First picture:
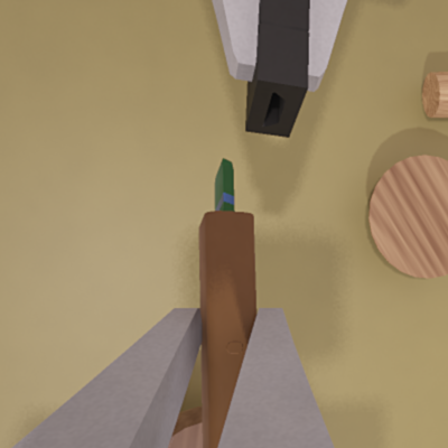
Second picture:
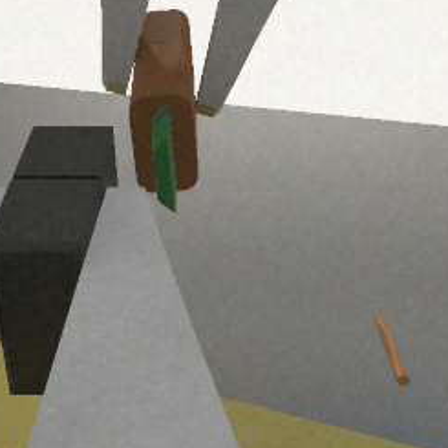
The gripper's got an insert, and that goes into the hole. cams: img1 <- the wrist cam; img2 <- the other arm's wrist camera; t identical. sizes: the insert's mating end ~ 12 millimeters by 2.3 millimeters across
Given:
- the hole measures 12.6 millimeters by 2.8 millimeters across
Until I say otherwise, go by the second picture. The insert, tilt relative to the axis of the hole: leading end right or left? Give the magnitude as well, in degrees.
Right, 3 degrees

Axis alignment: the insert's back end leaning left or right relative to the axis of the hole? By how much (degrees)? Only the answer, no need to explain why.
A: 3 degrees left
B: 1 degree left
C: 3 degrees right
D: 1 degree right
A

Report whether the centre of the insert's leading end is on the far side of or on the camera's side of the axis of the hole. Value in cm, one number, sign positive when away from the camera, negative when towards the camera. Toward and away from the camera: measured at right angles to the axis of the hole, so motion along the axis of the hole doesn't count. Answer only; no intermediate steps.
0.13

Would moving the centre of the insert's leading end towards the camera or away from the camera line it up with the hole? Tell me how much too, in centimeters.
Towards, 0.13 cm

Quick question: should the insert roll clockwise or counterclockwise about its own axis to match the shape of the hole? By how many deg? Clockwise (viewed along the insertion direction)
Counterclockwise, 3 degrees

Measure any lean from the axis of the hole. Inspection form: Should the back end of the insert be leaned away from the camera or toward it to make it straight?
The back end should be leaned 6° toward the camera.

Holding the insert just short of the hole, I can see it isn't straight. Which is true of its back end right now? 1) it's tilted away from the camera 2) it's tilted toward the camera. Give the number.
1

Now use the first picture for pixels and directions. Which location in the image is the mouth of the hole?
(274, 111)

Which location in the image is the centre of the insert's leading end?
(224, 168)

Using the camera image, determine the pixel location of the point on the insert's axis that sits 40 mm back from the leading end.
(229, 386)

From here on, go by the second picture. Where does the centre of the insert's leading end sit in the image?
(163, 176)

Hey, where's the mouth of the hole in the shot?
(81, 197)

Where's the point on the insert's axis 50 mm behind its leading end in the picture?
(166, 52)

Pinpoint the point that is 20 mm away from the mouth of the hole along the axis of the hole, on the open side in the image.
(104, 119)

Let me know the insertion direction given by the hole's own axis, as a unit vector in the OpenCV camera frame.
[0.00, 0.51, -0.86]

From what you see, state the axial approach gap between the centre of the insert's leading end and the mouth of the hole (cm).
1.11 cm

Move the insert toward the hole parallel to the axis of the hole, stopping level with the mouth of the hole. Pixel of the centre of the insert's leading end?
(155, 223)

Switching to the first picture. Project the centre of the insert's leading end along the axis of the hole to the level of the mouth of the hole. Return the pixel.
(227, 114)

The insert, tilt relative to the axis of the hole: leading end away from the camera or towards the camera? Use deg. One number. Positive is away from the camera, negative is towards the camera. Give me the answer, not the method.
-5

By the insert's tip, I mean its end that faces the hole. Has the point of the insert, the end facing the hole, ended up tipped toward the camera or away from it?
Toward the camera
